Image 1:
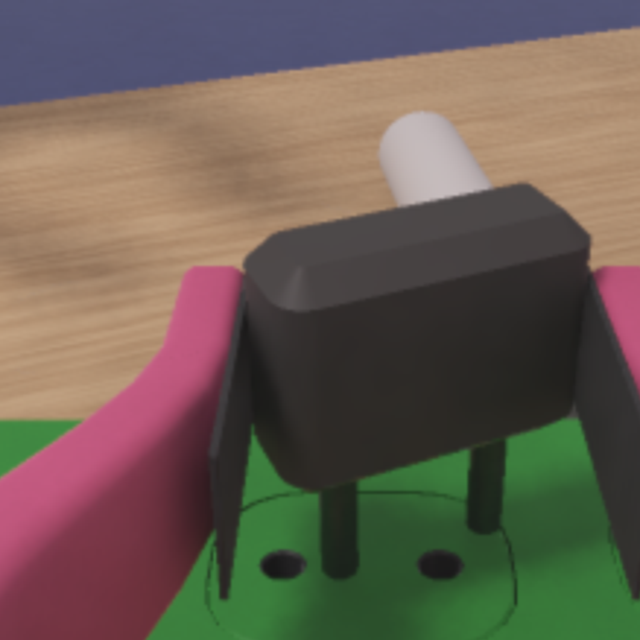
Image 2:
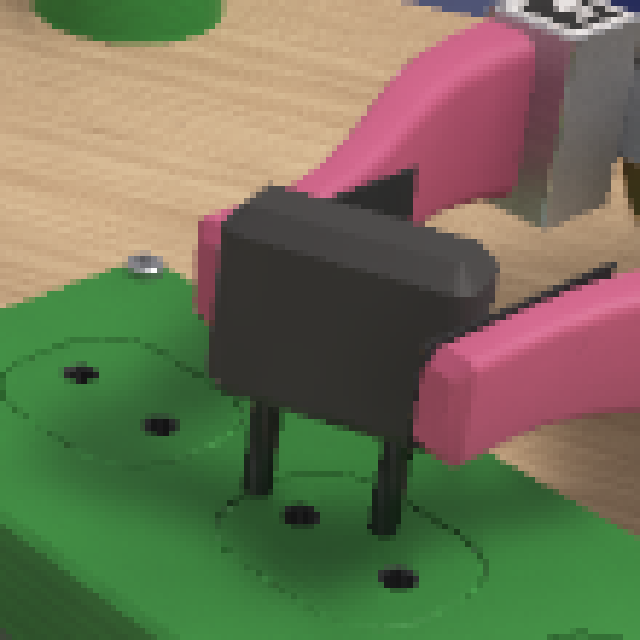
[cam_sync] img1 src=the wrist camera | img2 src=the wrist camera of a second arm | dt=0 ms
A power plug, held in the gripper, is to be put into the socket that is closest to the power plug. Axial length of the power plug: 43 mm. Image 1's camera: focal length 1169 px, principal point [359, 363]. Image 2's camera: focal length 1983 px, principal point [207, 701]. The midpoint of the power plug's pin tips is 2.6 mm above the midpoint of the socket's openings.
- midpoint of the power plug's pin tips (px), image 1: [413, 547]
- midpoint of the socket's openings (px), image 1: [361, 564]
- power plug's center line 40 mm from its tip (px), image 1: [420, 249]
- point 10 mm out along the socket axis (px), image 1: [361, 498]
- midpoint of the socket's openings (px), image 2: [348, 546]
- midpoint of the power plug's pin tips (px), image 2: [318, 511]
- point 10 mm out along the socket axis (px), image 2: [356, 485]
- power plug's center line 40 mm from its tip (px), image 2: [360, 245]
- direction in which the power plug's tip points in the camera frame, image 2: [-0.10, 0.79, 0.61]
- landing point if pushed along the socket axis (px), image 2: [317, 526]
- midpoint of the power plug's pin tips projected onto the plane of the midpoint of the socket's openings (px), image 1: [412, 564]
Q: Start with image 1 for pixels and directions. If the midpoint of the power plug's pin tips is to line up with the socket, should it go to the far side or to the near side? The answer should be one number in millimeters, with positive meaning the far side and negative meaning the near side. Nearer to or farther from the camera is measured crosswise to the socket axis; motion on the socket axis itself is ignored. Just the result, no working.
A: -0.3
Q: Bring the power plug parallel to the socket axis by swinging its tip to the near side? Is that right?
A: yes
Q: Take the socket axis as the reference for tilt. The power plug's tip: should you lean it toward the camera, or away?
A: toward
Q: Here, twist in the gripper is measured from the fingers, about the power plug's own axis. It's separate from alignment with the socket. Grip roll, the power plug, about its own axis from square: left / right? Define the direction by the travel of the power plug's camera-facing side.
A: right
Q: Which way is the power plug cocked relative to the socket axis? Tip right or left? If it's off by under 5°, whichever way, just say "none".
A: none
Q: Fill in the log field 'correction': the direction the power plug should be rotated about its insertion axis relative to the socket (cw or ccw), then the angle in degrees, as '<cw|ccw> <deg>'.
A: cw 24
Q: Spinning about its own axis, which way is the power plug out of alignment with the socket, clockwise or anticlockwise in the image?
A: It's out anticlockwise.
